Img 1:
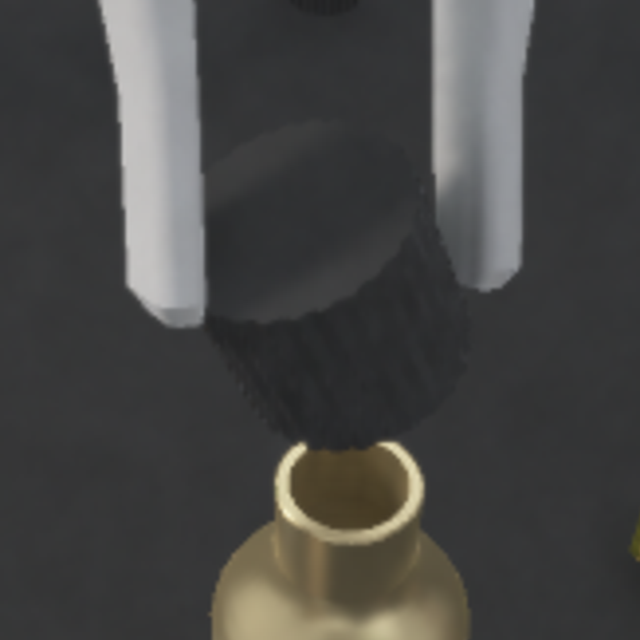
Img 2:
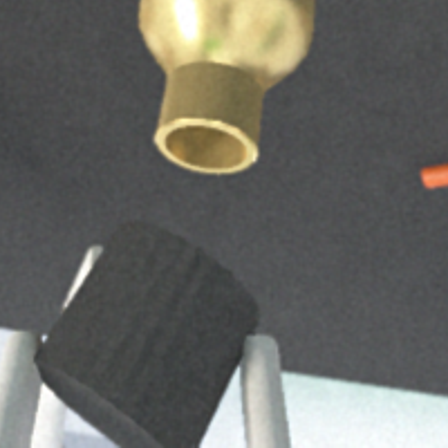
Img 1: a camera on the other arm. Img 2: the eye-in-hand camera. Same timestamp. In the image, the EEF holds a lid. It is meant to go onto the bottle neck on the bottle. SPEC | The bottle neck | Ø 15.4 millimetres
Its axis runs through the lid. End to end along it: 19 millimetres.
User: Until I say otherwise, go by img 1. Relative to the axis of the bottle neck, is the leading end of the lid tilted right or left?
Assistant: right

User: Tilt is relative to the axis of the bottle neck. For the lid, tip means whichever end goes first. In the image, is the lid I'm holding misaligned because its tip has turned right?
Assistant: Yes

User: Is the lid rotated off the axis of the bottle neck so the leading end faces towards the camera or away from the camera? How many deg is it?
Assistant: away, 9.8°

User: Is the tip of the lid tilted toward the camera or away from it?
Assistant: away

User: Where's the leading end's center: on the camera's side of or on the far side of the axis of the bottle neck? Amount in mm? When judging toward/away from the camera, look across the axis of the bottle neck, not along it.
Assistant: 0 mm
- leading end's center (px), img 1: (357,351)
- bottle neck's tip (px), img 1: (349,482)
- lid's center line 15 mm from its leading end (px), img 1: (306,248)
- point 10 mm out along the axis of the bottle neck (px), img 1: (353,415)
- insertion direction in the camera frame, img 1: [0.01, 0.73, 0.68]
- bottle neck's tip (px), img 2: (205,148)
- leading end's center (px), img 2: (186,274)
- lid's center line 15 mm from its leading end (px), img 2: (124,384)
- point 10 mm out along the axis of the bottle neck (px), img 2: (195,212)
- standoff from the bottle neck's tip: 19 mm
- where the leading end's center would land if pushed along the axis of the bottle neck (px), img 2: (205,147)
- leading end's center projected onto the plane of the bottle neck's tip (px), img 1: (349,482)
